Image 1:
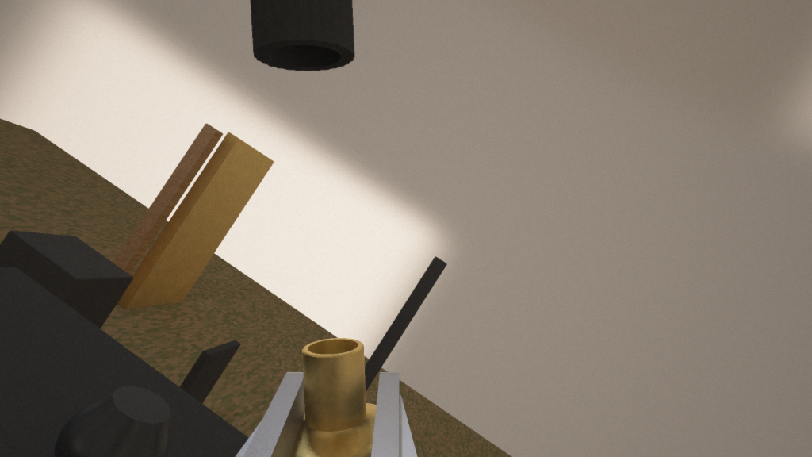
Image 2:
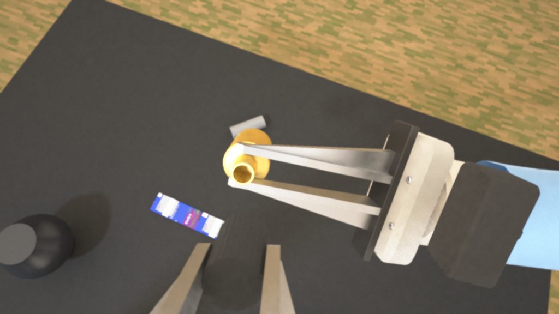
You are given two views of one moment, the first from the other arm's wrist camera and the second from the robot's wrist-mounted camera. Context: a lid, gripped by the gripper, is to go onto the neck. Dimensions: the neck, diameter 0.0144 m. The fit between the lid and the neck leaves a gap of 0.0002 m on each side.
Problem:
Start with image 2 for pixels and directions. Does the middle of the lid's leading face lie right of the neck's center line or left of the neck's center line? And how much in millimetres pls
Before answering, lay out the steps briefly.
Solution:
Leading end at (244, 235), neck at (242, 174)
Gap along the axis ≈ 64.2 mm
Pushed straight on, it lands at (257, 180)
Its miss has a component of 15.9 px right
Scale that way ≈ 1.66 px/mm
Offset = 15.9 / 1.66 = 9.6 mm
=> Right, 9.6 mm

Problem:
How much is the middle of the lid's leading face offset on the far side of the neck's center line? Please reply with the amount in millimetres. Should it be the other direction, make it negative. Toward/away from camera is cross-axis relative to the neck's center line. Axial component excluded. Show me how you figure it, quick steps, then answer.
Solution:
Image 2: leading end at (244, 235), neck at (242, 174)
Image 1: leading end at (305, 57), neck at (333, 346)
Let g be the gap along the axis, d the offset away from image 2's camera, and s the offset to the right in image 2
s ≈ 9.6 mm
In image 2 it looks 23.5 mm out along the axis: 0.36 g + 0.93 d - 0.06 s = 23.5
In image 1 it looks 58.9 mm out along the axis: 0.96 g + 0.06 d - 0.28 s = 58.9
Solving: g = 64.1 mm, d = 1.1 mm
=> 1.1
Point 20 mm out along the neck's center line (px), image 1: (329, 262)
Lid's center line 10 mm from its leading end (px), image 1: (302, 8)
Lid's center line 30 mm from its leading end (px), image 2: (232, 284)
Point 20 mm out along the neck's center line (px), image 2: (237, 186)
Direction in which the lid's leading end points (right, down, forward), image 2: [0.02, -0.29, 0.96]
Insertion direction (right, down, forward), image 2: [0.02, -0.28, 0.96]
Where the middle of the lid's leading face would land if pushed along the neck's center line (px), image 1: (318, 360)
